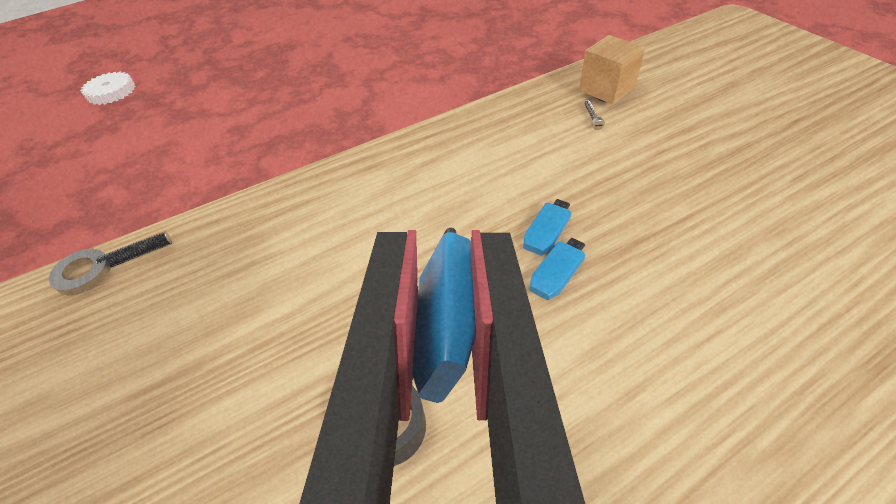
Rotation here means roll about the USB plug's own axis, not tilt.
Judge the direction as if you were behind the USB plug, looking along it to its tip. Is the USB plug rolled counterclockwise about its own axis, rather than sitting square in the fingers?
No
